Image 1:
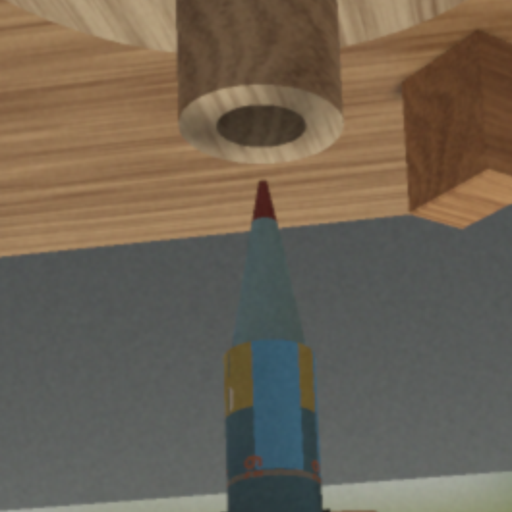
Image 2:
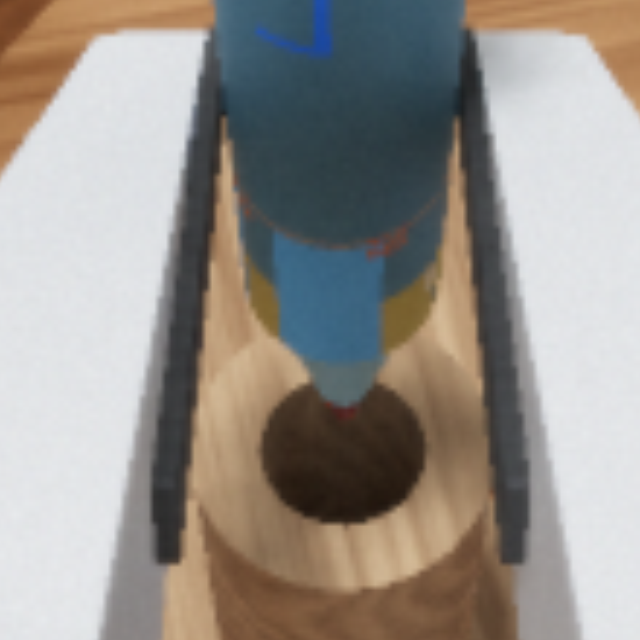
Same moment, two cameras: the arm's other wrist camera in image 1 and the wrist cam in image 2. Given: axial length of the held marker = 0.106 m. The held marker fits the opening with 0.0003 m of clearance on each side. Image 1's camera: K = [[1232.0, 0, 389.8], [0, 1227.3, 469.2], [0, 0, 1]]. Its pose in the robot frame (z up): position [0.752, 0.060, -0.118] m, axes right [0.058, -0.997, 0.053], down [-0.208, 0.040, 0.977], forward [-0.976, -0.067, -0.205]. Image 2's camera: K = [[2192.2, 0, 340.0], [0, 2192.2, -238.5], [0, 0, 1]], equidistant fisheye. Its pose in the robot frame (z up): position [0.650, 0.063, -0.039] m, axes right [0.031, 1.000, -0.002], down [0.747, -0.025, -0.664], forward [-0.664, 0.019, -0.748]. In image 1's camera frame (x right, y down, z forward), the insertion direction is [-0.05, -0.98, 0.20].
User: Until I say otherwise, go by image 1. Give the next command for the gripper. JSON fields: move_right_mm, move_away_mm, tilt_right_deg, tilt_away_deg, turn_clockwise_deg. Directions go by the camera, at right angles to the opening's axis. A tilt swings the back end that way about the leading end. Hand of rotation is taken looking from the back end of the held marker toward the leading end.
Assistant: {"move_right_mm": 0.1, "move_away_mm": 1.1, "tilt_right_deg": 0, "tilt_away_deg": 5, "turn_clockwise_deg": 0}
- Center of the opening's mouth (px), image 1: [261, 126]
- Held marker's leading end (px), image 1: [262, 181]
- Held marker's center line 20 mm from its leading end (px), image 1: [267, 300]
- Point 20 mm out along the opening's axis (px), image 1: [265, 246]
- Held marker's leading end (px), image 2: [343, 412]
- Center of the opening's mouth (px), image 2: [343, 449]
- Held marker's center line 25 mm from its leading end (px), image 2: [342, 295]
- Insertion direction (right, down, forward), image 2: [0.00, 0.66, 0.75]
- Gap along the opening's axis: 9.8 mm
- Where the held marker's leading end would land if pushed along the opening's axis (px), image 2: [344, 460]
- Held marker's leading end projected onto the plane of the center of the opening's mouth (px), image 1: [260, 123]

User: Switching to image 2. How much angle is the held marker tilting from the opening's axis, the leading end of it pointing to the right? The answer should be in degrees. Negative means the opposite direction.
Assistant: 0
